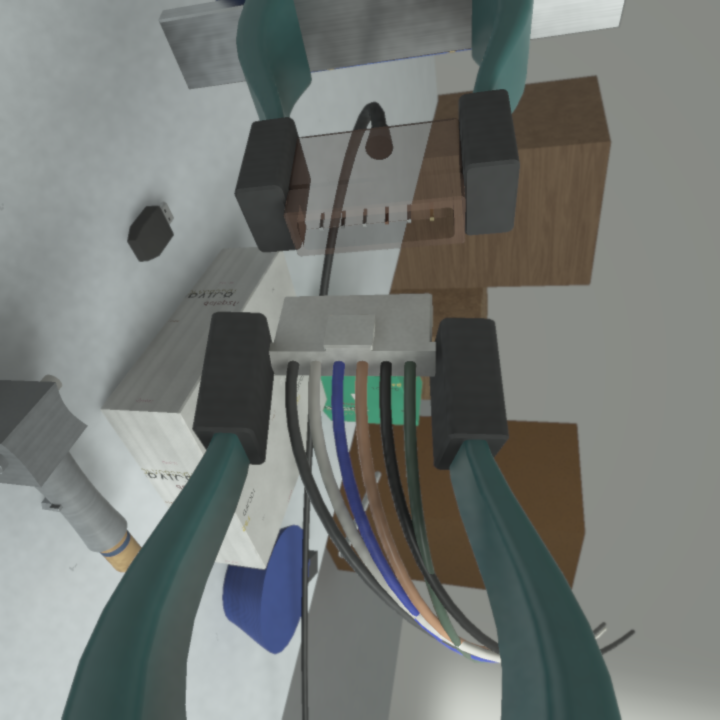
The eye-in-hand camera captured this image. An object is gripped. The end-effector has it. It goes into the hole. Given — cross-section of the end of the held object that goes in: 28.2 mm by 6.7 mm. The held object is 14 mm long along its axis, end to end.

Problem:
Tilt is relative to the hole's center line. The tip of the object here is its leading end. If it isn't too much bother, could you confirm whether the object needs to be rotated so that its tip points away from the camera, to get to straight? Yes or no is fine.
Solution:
No
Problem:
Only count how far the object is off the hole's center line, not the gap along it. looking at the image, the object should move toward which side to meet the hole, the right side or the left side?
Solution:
the right side
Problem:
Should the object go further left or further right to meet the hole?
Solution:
right
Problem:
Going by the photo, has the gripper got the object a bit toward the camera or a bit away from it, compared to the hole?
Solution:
A bit away from the camera, 10.2 mm.
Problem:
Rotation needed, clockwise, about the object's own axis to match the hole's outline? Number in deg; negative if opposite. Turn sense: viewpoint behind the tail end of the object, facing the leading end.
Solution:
-2.0
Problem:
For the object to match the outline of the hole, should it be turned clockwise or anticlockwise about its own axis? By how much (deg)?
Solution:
2.0 degrees anticlockwise
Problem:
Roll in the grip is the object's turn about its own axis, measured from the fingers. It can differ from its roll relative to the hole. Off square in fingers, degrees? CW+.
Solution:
-8.3°
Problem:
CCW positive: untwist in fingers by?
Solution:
-8.3°
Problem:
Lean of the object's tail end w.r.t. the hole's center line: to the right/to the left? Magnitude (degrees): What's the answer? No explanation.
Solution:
2.7 degrees left
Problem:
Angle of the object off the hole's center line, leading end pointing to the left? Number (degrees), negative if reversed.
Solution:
-2.7
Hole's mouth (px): [375, 229]
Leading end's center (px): [358, 306]
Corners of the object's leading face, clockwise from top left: [283, 295], [432, 292], [432, 317], [291, 318]
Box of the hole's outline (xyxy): [295, 206, 454, 250]
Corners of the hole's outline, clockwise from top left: [295, 221], [454, 206], [454, 237], [305, 250]
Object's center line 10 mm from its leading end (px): [353, 346]
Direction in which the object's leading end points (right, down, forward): [0.10, -0.80, 0.60]
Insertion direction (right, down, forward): [0.06, -0.85, 0.53]
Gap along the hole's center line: 10.2 mm
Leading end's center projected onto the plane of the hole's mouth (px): [360, 266]
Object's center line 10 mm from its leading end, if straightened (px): [355, 349]
